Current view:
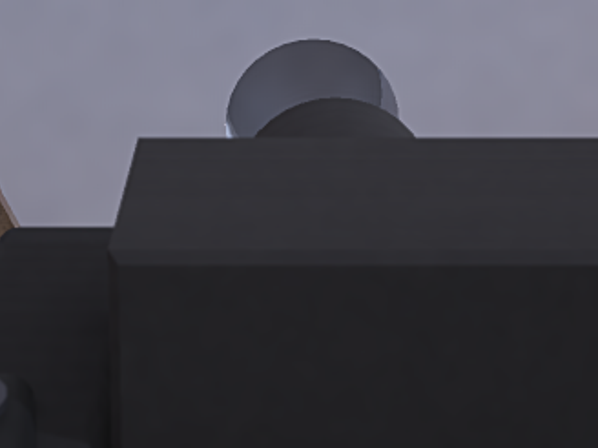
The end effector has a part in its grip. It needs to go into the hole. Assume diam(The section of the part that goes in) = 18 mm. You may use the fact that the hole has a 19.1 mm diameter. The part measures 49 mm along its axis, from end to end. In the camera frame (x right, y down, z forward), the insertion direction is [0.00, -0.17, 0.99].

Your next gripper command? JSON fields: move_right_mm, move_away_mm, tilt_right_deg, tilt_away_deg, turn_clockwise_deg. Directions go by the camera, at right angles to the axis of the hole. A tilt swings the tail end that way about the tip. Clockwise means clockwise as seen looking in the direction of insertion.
{"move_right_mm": 0.0, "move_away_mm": -0.3, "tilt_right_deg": 0, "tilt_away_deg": 0, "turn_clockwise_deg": 0}
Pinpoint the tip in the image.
[333, 194]
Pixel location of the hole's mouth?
[312, 124]
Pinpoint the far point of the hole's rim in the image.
[336, 203]
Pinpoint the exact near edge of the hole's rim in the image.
[287, 43]
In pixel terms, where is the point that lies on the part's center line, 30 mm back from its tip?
[381, 357]
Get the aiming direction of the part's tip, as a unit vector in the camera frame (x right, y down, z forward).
[0.00, -0.17, 0.98]
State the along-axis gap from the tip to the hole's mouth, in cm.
2.20 cm
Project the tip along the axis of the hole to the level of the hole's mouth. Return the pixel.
[313, 126]
